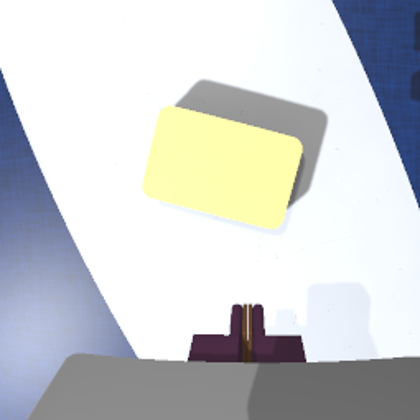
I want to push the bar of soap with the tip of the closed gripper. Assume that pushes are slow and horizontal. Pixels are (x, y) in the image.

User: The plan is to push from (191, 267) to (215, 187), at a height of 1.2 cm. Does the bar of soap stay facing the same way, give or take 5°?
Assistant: Yes
